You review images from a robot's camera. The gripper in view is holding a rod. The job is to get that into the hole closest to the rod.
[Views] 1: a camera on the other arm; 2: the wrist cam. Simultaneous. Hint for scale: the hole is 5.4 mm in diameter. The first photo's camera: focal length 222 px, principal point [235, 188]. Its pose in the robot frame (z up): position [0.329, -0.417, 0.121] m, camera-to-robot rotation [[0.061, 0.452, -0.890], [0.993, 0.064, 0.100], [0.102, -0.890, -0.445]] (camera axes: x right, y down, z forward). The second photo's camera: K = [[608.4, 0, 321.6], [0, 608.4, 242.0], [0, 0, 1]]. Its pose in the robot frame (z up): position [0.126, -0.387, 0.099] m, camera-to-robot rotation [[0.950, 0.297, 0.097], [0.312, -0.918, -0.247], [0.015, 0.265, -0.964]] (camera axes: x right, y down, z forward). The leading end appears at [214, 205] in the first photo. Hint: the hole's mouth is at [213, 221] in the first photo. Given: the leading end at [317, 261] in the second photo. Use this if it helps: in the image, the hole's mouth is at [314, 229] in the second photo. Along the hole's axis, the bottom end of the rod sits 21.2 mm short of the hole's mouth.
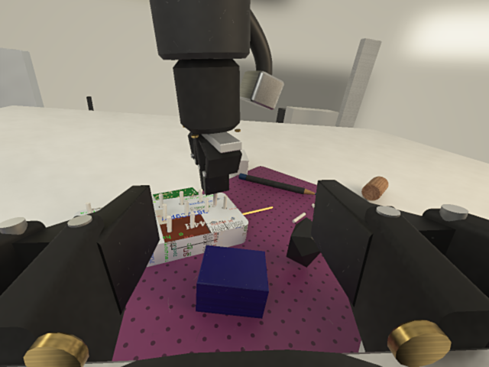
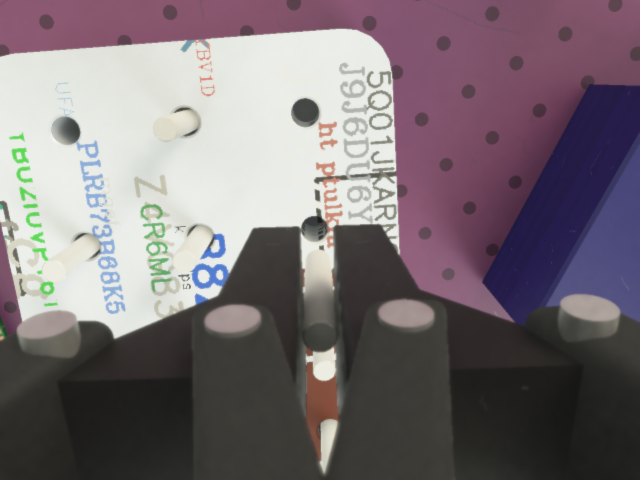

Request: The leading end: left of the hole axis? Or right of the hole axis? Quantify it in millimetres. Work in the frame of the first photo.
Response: Right, 0.2 mm
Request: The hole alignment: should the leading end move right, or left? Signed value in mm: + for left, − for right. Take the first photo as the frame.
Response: 0.2
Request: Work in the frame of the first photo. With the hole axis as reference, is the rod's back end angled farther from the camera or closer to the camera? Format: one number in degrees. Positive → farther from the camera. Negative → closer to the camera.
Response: 0
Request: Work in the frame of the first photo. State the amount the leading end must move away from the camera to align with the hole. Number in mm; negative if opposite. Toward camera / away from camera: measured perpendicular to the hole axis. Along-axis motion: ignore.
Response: 0.5
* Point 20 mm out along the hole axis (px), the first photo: [214, 205]
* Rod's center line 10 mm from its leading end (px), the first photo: [215, 196]
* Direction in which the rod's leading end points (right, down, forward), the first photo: [-0.10, 0.89, 0.45]
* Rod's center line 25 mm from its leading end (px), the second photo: [319, 322]
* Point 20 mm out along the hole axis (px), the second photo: [314, 259]
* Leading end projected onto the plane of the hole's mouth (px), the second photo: [317, 229]
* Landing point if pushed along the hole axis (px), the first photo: [213, 222]
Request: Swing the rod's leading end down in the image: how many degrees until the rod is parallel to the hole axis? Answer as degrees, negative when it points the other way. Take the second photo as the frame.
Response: 0
